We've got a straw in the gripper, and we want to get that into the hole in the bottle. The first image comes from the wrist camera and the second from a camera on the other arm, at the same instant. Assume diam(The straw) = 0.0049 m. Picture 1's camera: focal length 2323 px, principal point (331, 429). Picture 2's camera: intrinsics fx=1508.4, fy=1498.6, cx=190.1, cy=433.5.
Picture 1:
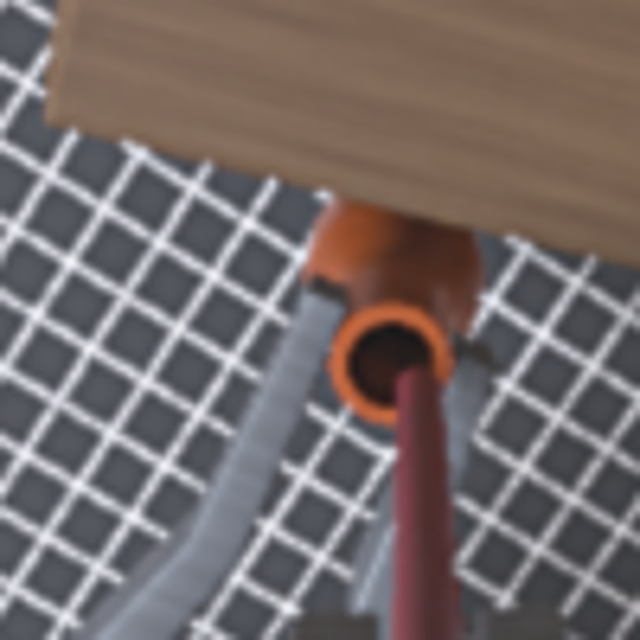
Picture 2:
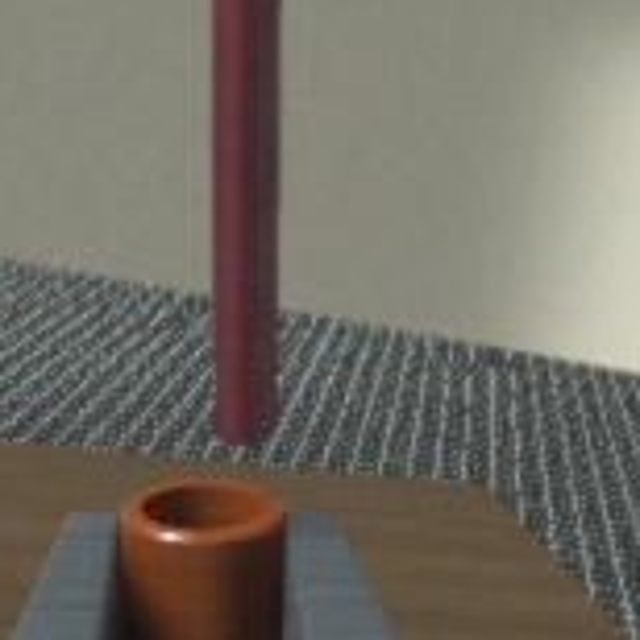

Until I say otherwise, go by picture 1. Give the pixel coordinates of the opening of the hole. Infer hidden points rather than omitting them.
(391, 365)
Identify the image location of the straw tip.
(420, 390)
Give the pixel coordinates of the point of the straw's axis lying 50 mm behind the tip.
(423, 509)
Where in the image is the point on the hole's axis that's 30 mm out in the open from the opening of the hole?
(390, 426)
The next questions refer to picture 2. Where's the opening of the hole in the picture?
(202, 506)
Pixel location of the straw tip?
(245, 433)
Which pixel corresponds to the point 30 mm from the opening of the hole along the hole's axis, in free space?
(201, 117)
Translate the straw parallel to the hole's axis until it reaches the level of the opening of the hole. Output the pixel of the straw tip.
(244, 507)
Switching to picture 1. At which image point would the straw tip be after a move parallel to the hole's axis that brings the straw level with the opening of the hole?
(419, 378)
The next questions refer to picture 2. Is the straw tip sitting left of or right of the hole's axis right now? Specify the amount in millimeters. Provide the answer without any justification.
right, 3.2 mm
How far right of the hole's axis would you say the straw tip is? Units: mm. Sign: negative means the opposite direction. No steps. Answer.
3.2
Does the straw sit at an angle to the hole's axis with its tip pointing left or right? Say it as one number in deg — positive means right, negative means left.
0
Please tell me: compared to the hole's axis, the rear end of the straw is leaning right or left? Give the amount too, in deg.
0 degrees
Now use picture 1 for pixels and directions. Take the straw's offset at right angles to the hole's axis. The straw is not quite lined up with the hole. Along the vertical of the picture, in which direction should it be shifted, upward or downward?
Upward
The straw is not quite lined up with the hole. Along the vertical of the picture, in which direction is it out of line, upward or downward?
Downward
